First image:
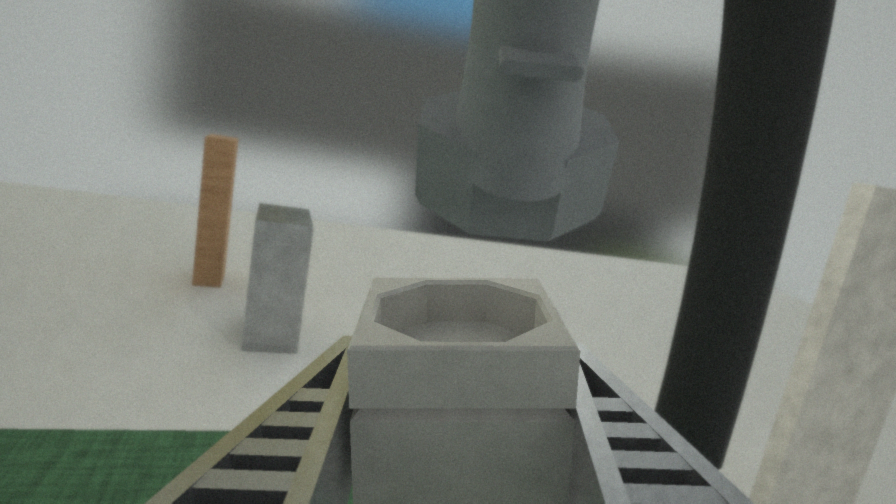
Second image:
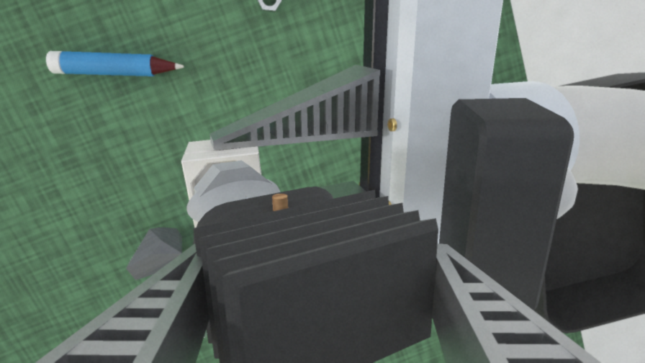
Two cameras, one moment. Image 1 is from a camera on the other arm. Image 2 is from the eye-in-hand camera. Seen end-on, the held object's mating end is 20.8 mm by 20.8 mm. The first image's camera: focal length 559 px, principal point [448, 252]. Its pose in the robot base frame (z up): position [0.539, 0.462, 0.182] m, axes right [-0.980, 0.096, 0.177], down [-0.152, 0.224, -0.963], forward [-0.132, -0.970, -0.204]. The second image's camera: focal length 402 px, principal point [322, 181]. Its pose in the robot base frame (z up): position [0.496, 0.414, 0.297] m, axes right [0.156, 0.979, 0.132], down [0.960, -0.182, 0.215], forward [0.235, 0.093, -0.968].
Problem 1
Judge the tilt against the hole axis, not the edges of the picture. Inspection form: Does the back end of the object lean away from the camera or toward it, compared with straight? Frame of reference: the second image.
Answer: The back end leans 7° toward the camera.
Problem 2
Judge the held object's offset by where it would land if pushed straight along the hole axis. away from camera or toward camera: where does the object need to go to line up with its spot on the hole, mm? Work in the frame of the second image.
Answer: away from camera, 5.5 mm
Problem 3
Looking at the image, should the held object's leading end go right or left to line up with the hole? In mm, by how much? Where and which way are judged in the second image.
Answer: Left, 1.2 mm
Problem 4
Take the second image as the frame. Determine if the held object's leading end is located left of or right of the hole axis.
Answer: Right
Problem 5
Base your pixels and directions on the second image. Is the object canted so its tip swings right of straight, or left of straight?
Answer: Left
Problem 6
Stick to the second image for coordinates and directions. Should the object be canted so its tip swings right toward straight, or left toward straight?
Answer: Right
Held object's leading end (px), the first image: [505, 194]
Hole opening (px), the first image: [459, 306]
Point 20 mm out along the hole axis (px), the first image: [462, 149]
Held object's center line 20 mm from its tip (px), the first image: [531, 15]
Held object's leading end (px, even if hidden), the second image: [229, 194]
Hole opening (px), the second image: [226, 191]
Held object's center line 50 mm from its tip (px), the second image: [300, 265]
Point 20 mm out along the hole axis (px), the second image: [224, 217]
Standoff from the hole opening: 14.9 mm
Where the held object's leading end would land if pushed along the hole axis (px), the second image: [230, 176]
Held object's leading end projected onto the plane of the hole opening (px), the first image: [501, 312]
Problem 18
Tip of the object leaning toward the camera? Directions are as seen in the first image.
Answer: No
